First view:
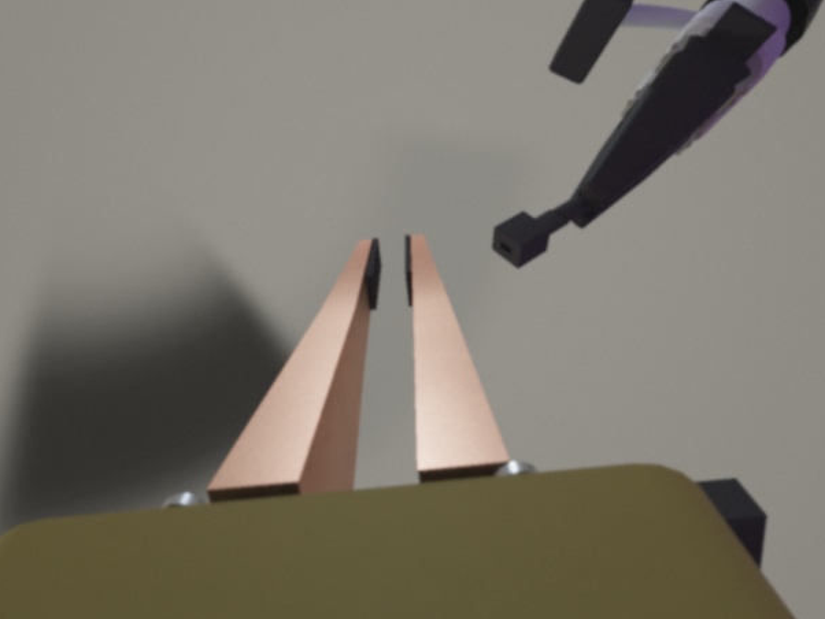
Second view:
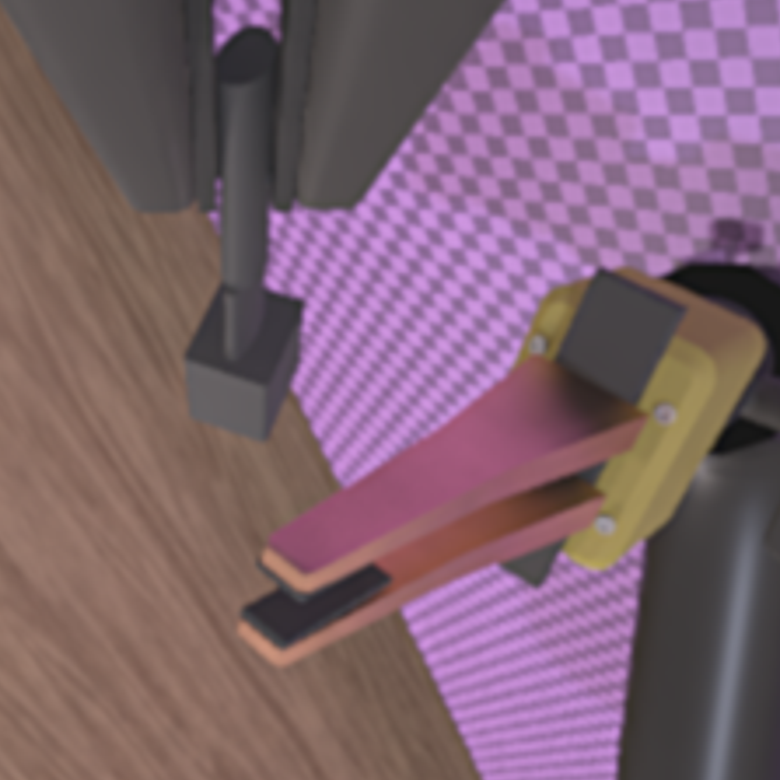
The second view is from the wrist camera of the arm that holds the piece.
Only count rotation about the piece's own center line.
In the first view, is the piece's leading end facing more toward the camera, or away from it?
toward
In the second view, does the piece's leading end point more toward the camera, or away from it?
away
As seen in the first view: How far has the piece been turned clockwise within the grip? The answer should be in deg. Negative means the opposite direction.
-22
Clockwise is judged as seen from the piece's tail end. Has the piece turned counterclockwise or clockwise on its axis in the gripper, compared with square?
clockwise
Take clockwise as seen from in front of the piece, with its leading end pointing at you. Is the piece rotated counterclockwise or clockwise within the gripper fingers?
counterclockwise
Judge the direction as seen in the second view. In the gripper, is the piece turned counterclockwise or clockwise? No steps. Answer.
clockwise
